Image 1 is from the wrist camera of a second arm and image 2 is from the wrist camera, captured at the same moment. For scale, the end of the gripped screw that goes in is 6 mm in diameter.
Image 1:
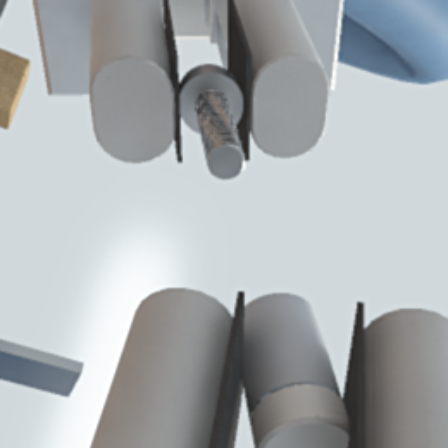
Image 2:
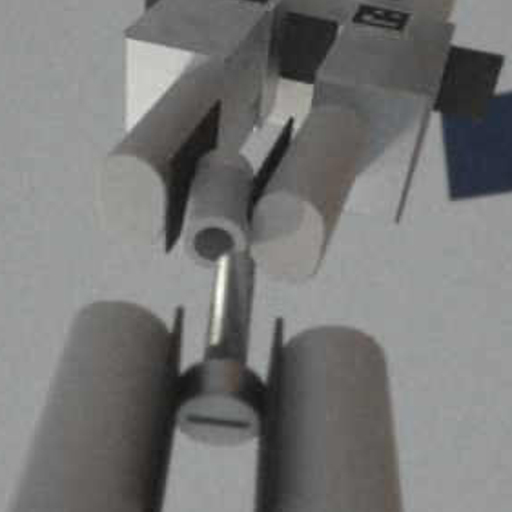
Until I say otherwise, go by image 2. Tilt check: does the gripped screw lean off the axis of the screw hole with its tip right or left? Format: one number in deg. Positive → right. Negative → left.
0
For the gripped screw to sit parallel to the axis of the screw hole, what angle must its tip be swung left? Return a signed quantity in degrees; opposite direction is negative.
0
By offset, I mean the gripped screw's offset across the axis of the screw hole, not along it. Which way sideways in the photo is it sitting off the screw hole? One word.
right
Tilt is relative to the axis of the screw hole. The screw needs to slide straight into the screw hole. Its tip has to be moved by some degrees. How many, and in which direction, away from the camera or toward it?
5 degrees, away from the camera.
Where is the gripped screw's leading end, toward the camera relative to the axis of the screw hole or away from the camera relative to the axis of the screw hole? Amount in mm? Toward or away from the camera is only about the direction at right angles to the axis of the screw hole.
Toward, 13.1 mm
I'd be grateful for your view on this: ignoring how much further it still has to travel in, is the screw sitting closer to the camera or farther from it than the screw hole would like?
closer
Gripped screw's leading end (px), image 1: [226, 162]
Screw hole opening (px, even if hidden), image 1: [274, 324]
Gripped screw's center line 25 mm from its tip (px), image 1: [210, 103]
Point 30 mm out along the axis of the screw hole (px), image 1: [246, 209]
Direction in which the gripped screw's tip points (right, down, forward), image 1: [0.18, 0.62, -0.77]
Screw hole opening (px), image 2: [214, 244]
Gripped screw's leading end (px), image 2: [236, 265]
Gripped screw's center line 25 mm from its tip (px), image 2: [220, 396]
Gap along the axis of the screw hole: 23.1 mm
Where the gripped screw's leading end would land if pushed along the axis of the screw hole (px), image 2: [245, 183]
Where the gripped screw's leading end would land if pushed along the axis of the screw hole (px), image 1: [246, 251]
